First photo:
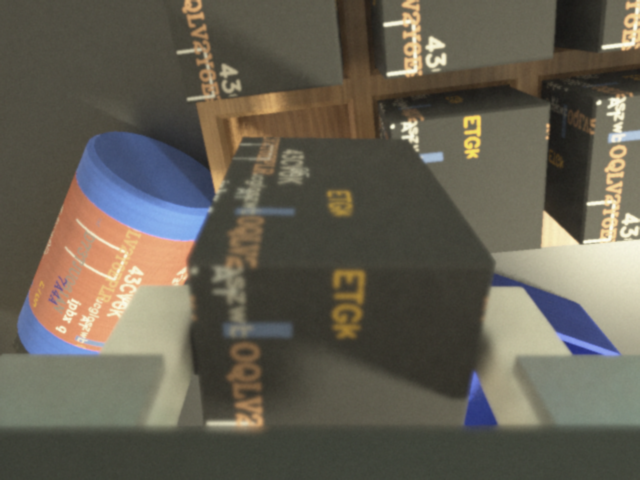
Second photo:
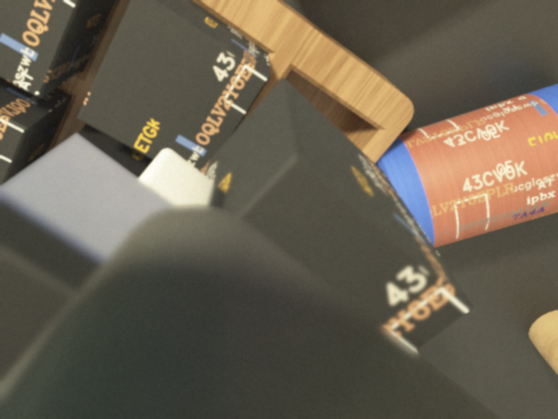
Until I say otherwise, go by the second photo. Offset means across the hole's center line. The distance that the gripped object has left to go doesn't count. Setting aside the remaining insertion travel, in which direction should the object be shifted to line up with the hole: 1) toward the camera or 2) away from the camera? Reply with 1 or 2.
2
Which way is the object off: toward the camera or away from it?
Toward the camera, 10.1 mm.
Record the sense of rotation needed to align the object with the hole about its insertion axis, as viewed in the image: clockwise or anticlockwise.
anticlockwise
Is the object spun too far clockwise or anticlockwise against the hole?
clockwise
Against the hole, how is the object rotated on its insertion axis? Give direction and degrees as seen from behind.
Clockwise 8°
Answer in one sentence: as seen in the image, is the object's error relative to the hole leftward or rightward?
Its error is leftward.
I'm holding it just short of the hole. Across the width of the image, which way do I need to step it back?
To the right.
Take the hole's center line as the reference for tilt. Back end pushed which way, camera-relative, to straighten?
Away from the camera.
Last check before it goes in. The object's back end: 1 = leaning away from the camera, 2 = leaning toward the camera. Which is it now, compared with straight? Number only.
2
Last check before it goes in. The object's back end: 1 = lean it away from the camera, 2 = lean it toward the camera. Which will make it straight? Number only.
1
